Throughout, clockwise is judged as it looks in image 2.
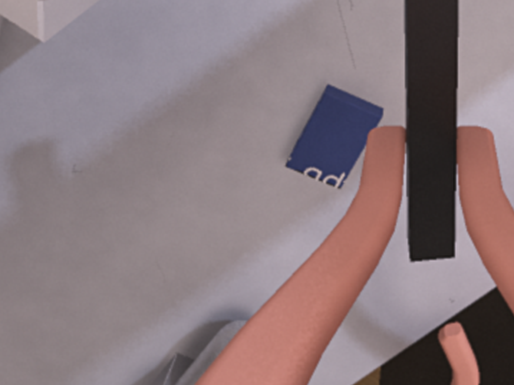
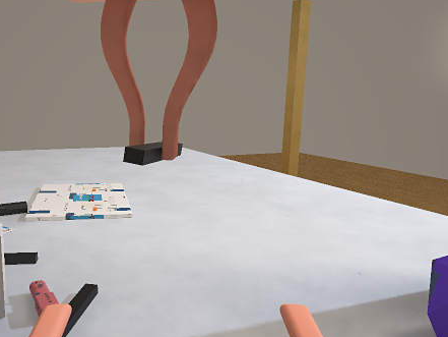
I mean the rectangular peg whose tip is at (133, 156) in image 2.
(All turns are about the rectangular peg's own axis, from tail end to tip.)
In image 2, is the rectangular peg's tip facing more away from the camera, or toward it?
toward

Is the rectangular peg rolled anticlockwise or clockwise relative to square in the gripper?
clockwise
